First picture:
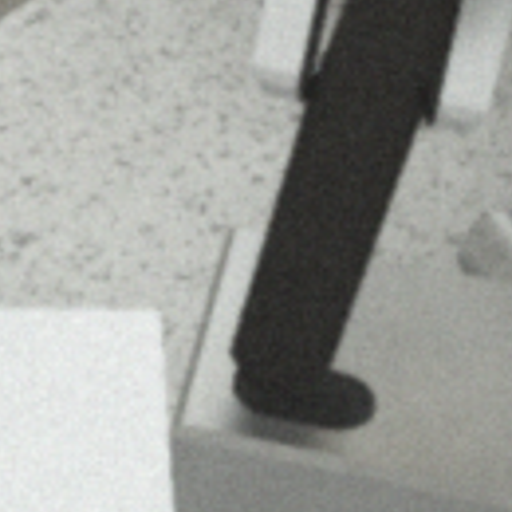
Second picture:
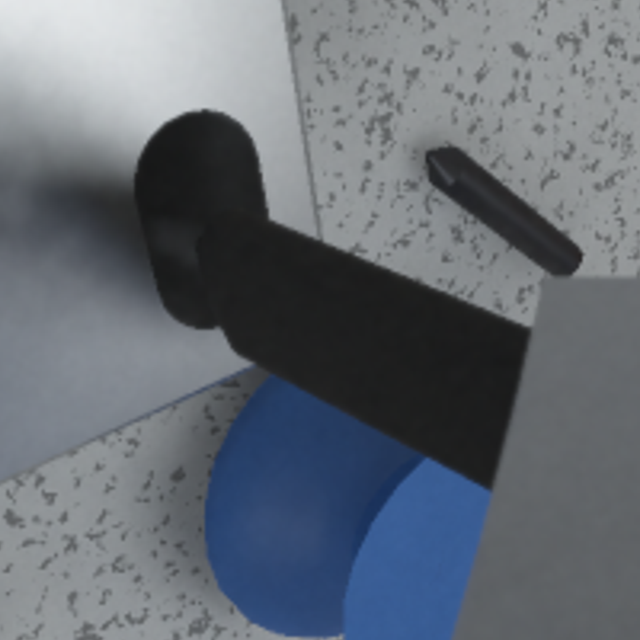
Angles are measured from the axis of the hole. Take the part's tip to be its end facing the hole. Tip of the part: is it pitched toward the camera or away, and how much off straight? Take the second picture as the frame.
Away, 4°
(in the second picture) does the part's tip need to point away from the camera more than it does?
no
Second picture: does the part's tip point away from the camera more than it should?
yes
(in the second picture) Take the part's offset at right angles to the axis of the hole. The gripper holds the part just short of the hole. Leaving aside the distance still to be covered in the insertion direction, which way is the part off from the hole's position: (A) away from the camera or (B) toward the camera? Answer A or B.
A
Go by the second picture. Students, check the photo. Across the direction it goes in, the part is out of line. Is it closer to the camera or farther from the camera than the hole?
Farther
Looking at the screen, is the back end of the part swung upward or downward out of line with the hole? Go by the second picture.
upward
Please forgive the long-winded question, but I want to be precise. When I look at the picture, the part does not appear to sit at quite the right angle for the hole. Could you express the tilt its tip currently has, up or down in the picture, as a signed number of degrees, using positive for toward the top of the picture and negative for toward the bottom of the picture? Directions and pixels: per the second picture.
-4°
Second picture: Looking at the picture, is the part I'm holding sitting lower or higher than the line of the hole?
lower
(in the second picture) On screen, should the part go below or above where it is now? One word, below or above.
above
